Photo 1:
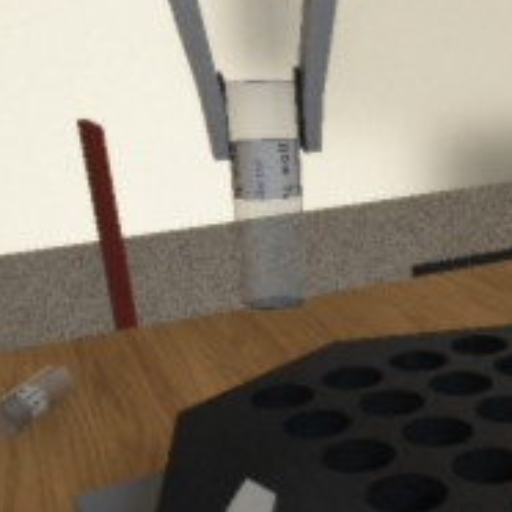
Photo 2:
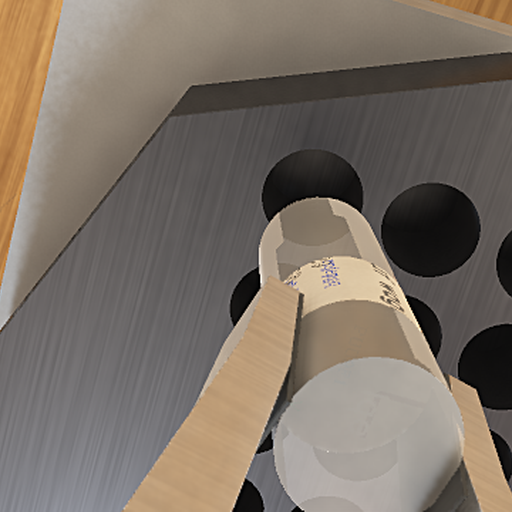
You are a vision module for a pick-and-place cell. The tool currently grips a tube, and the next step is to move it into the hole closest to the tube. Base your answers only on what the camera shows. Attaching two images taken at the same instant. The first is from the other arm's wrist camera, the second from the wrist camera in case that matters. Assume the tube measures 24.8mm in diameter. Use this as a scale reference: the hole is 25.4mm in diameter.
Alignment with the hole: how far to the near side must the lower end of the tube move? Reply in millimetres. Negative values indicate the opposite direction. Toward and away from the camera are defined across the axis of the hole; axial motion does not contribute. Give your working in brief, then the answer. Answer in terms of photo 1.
Photo 1: leading end at (274, 302), hole at (282, 396)
Photo 2: leading end at (317, 252), hole at (312, 198)
Let g be the gap along the axis, d the offset away from photo 1's camera, and s the offset to the right in photo 1
s ≈ 0.9 mm
In photo 1 it looks 34.7 mm out along the axis: 0.93 g + 0.38 d = 34.7
In photo 2 it looks 11.5 mm out along the axis: 0.3 g - 0.75 d + 0.59 s = 11.5
Solving: g = 37.2 mm, d = 0.3 mm
Answer: 0.3
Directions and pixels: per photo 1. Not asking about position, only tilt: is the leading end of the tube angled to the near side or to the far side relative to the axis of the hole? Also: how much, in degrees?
4° to the near side
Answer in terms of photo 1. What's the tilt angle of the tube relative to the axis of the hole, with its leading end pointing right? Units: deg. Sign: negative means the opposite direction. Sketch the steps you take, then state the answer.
Leading end at (274, 302)
50 mm back along its center line: (265, 162)
If it were straight, that would be at (259, 164)
The difference has a component of 6.1 px right
At about 2.86 px/mm, that's 6.1 / 2.86 = 2.1 mm
Its rear end leans asin(2.1 / 50) = 2° that way, so its leading end points left
Answer: -2
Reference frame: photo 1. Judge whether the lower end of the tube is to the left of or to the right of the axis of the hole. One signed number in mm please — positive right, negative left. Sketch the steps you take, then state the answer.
Leading end at (274, 302), hole at (282, 396)
Gap along the axis ≈ 37.4 mm
Pushed straight in, it lands at (284, 395)
Its miss has a component of 2.4 px right
Scale that way ≈ 2.58 px/mm
Offset = 2.4 / 2.58 = 0.9 mm
Answer: 0.9
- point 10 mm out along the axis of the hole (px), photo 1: (279, 372)
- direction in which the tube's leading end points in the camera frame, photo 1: [0.03, 0.94, 0.33]
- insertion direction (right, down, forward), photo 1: [0.06, 0.92, 0.40]
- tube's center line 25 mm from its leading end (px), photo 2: (329, 297)
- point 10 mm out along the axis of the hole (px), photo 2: (313, 210)
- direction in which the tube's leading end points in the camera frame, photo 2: [-0.12, -0.24, 0.96]
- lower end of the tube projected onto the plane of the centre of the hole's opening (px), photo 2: (316, 199)
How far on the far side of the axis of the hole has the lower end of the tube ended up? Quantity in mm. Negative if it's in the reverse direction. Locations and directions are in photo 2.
0.4
